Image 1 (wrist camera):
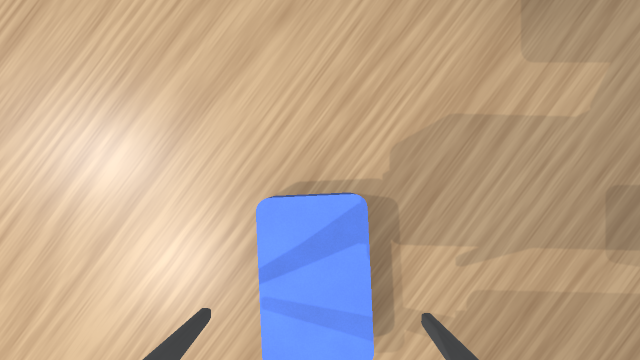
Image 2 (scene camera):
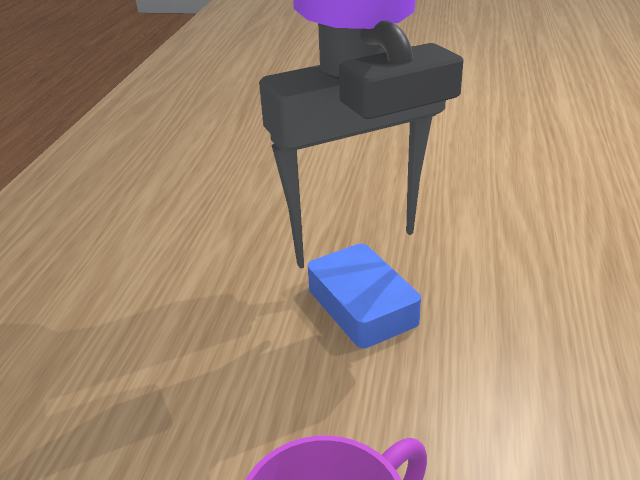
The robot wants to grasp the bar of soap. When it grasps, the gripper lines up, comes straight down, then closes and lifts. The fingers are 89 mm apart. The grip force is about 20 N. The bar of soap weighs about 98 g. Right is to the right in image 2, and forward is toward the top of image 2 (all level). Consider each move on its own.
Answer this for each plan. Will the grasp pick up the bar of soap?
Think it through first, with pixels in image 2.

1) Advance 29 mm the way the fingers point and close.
Open fingertips: (305, 296) and (406, 263)
Their height above the table: 22 mm
Way in: clear.
The fingers overlap it by 4 mm from their tips.
Width at the pads: 55 mm
Once gripped, the pads press on it head-on.
Weight: about 98 g
Center of mass: (362, 292), 7 mm horizontally from the middle of where it's gripped
The pads can hold that.
Answer: Yes

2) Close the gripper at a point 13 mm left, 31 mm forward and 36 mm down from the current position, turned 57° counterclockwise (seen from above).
Open fingertips: (332, 297) and (345, 233)
Their height above the table: 15 mm
Way in: a finger hits the bar of soap at (329, 289).
Answer: No

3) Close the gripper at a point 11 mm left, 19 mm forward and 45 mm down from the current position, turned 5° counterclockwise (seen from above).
Open fingertips: (294, 299) and (387, 262)
Their height above the table: 6 mm
Way in: clear.
The fingers overlap it by 19 mm from their tips.
Width at the pads: 55 mm
Once gripped, the pads press on it head-on.
Weight: about 98 g
Center of mass: (362, 292), 29 mm horizontally from the middle of where it's gripped
The pads can hold that.
Answer: Yes

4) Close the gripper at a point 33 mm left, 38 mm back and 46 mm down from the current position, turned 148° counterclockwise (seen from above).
Open fingertips: (258, 325) and (375, 332)
Their height above the table: 5 mm
Way in: a finger hits the bar of soap at (379, 314).
Answer: No

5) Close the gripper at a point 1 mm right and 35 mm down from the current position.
Open fingertips: (306, 302) and (406, 269)
Their height above the table: 15 mm
Way in: clear.
The fingers overlap it by 10 mm from their tips.
Width at the pads: 55 mm
Once gripped, the pads press on it head-on.
Weight: about 98 g
Center of mass: (362, 292), 7 mm horizontally from the middle of where it's gripped
The pads can hold that.
Answer: Yes

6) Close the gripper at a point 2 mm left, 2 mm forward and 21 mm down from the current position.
Open fingertips: (301, 286) and (403, 253)
Their height above the table: 30 mm
Way in: clear.
Between the pads: nothing. They close 4 mm short of it.
Answer: No

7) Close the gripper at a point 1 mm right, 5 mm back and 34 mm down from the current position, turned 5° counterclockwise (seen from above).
Open fingertips: (309, 308) and (405, 269)
Their height above the table: 17 mm
Way in: clear.
The fingers overlap it by 9 mm from their tips.
Width at the pads: 55 mm
Once gripped, the pads press on it head-on.
Weight: about 98 g
Center of mass: (362, 292), 1 mm horizontally from the middle of where it's gripped
The pads can hold that.
Answer: Yes

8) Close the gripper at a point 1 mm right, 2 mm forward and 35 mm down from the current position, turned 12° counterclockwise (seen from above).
Open fingertips: (313, 308) and (400, 263)
Their height above the table: 15 mm
Way in: clear.
The fingers overlap it by 10 mm from their tips.
Width at the pads: 56 mm
Once gripped, the pads press on it about 10° from head-on.
Weight: about 98 g
Center of mass: (362, 292), 7 mm horizontally from the middle of where it's gripped
The pads can hold that.
Answer: Yes
